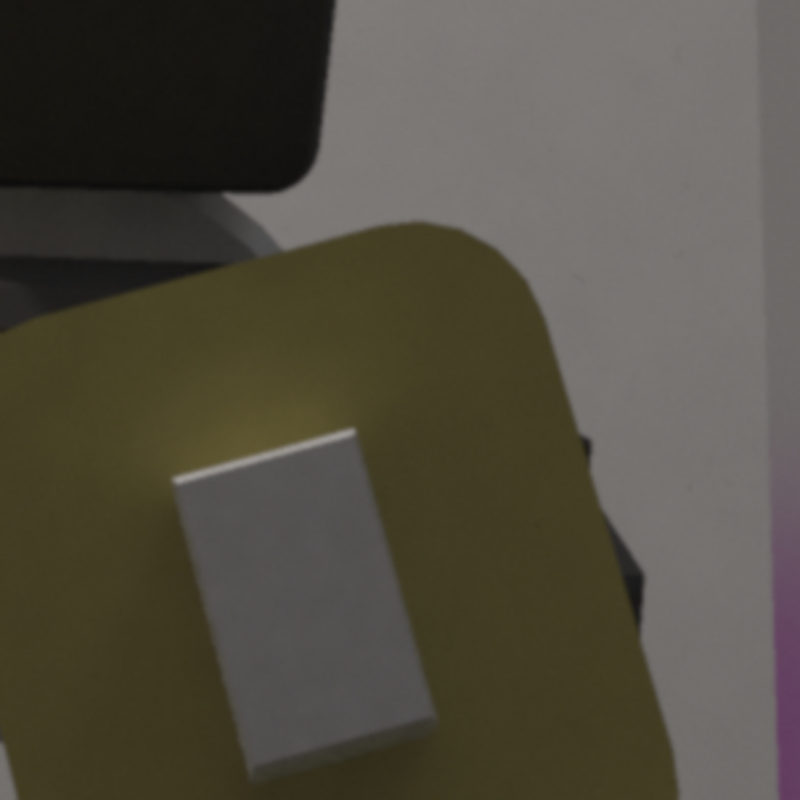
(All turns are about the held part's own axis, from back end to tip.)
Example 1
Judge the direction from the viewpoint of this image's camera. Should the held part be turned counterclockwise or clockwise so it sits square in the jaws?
Clockwise
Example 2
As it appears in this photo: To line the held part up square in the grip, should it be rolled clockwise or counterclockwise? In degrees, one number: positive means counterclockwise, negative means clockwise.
-14
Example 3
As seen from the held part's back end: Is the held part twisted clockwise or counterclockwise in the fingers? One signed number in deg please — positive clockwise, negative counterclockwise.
14
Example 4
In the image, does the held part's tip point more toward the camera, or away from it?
Toward
